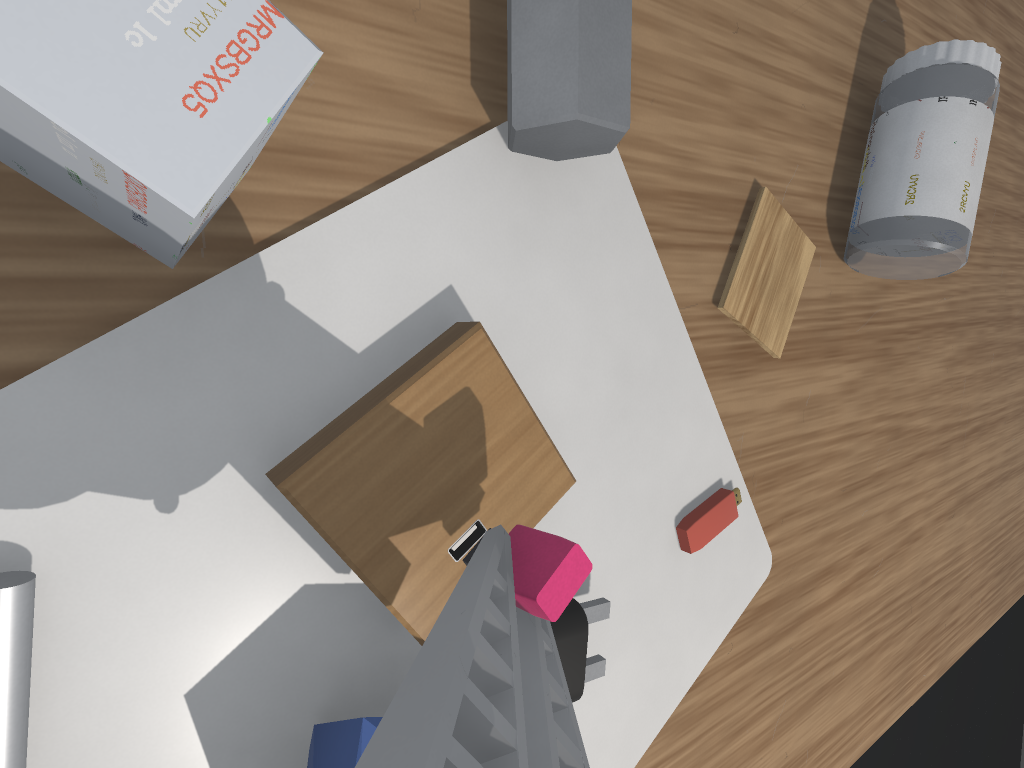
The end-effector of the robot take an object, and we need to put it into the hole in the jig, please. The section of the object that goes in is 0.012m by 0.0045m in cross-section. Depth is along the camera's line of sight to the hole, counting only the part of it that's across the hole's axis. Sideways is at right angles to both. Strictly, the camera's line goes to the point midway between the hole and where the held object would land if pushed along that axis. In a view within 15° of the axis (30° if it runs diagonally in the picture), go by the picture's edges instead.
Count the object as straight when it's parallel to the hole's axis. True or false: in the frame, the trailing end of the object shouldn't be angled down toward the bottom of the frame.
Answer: False
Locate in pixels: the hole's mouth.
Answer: [467, 540]
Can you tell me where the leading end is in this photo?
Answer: [480, 548]
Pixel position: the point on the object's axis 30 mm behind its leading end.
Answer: [551, 576]
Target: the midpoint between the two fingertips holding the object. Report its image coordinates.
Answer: [512, 552]
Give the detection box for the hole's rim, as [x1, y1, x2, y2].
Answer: [448, 519, 486, 561]
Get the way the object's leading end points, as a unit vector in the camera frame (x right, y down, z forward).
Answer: [-0.60, 0.02, 0.80]
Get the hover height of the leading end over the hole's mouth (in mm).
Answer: 8.6 mm
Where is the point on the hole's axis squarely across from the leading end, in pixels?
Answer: [482, 550]
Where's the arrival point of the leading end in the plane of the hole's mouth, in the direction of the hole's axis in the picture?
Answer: [465, 539]
